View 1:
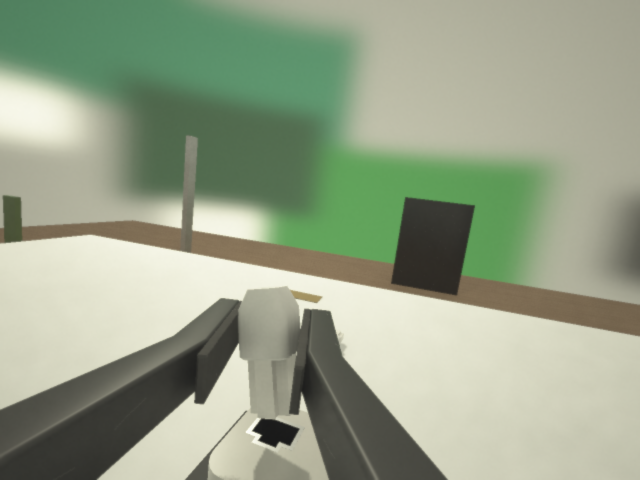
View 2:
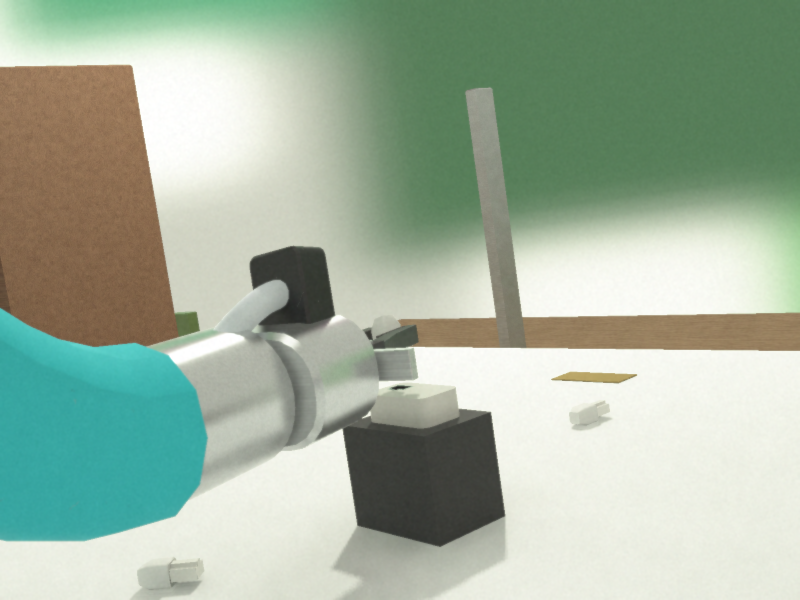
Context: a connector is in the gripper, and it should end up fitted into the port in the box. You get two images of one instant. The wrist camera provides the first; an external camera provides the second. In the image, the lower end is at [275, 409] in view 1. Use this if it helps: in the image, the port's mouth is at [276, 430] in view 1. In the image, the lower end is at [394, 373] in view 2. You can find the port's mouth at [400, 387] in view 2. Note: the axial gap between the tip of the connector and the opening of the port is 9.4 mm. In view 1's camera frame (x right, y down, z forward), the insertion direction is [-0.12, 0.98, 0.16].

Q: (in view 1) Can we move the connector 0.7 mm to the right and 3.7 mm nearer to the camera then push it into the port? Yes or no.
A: No. That move goes the wrong way. Tilt the connector's back end 11° to the right and 15° nearer to the camera, pivoting on its lower end. Move the connector 0.7 mm to the right and 3.7 mm further from the camera. Then push it straight in.
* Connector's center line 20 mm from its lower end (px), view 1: [270, 335]
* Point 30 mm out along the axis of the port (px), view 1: [286, 333]
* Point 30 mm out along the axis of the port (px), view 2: [393, 336]
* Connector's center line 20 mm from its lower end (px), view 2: [388, 339]
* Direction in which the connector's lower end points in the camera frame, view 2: [0.19, 0.96, -0.20]
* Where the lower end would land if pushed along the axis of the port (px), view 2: [396, 388]
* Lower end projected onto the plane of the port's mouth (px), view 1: [272, 439]
